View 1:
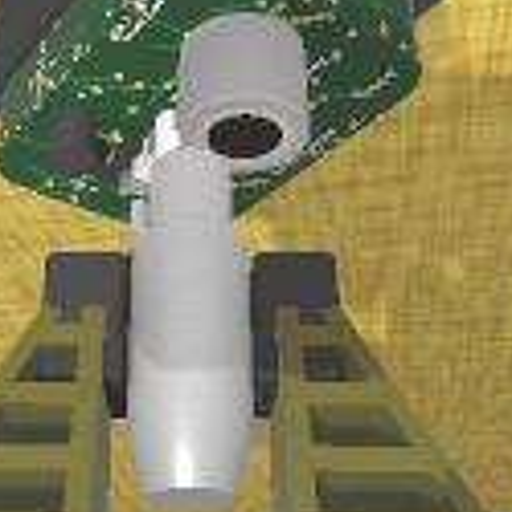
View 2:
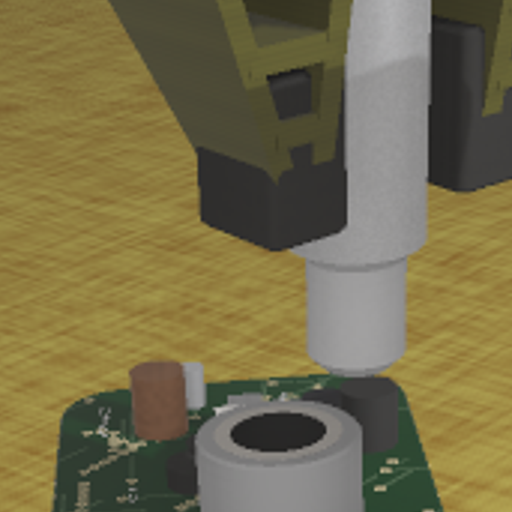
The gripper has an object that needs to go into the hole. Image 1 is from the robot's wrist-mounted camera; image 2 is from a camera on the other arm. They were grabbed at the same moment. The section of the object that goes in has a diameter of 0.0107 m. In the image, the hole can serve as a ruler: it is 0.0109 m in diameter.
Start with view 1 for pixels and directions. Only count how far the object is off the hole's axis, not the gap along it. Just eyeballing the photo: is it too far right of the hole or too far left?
It's too far left.

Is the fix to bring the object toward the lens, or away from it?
Away from the lens, 4.9 mm.

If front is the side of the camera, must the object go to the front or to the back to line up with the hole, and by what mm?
To the back, 4.9 mm.

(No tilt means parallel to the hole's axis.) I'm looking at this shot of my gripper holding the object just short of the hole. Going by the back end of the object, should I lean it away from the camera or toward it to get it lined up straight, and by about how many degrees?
Away from the camera, 2°

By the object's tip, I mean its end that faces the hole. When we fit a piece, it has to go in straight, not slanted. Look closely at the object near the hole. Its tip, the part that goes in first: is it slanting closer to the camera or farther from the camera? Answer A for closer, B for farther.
B
